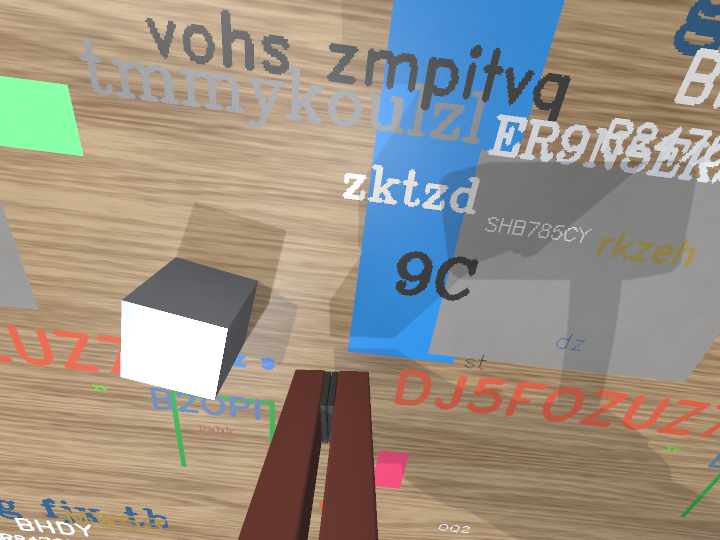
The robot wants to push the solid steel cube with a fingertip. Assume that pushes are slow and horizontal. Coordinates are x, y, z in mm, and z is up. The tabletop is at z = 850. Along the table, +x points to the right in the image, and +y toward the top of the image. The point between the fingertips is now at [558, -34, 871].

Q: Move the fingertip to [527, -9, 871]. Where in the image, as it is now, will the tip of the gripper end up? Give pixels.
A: [223, 322]

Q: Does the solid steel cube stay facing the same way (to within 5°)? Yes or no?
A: No

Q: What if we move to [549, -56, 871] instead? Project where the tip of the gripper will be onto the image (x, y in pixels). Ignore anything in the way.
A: [310, 436]

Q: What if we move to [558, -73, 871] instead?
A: [336, 467]

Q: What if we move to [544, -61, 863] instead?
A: [301, 426]

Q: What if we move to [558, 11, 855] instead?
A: [332, 240]
